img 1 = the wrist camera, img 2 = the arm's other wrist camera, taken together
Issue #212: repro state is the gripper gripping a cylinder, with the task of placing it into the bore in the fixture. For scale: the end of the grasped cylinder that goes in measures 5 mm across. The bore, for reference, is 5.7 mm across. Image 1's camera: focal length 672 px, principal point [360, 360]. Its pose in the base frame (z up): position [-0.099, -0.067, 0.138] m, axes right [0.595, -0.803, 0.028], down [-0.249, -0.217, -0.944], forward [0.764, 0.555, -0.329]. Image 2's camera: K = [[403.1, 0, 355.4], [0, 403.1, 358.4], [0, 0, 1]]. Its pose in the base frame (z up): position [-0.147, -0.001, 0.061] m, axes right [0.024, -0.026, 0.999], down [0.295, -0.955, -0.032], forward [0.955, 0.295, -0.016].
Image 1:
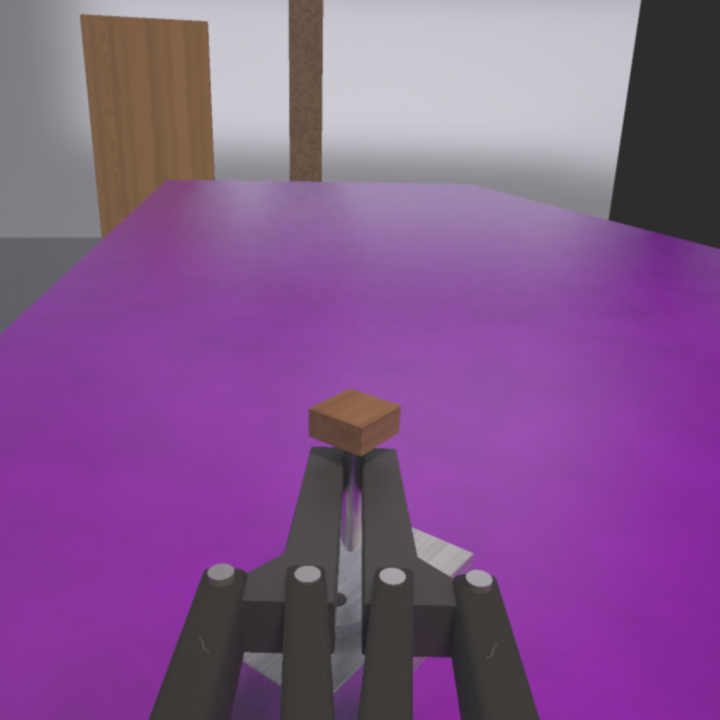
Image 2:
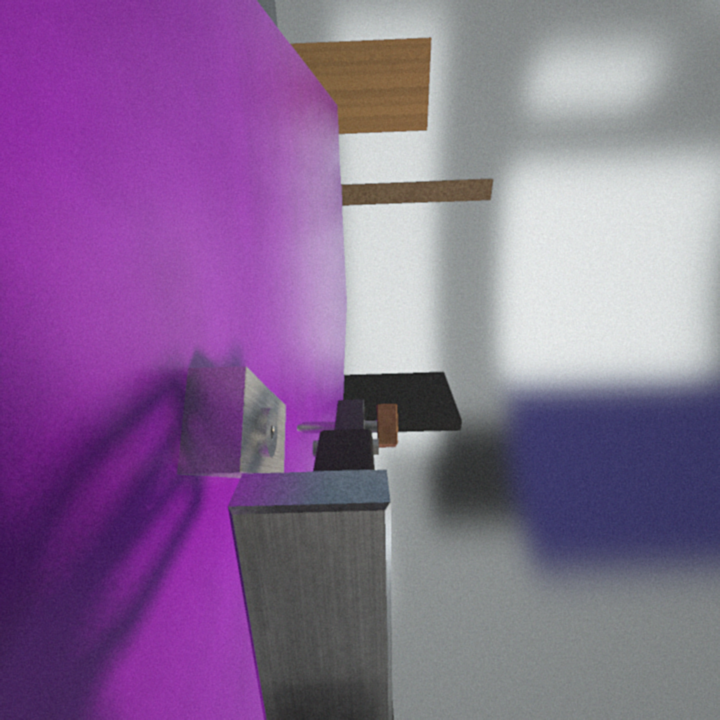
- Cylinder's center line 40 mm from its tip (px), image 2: [393, 426]
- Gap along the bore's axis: 8.5 mm
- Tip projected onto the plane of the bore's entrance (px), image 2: [277, 428]
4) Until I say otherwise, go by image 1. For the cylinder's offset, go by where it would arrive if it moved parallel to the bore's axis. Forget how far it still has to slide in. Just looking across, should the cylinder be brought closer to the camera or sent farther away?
closer
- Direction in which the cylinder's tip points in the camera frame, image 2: [-1.00, 0.02, 0.04]
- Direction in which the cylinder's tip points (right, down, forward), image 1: [-0.03, 0.93, 0.35]
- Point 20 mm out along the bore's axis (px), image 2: [322, 430]
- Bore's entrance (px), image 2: [272, 432]
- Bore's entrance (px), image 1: [335, 599]
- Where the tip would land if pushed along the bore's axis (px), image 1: [349, 576]
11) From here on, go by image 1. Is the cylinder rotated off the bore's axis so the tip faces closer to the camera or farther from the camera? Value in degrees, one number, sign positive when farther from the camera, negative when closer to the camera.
+1.5
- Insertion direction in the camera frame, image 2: [-1.00, 0.03, 0.02]
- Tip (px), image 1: [350, 549]
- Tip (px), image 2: [297, 427]
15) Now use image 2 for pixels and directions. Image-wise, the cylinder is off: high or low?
High
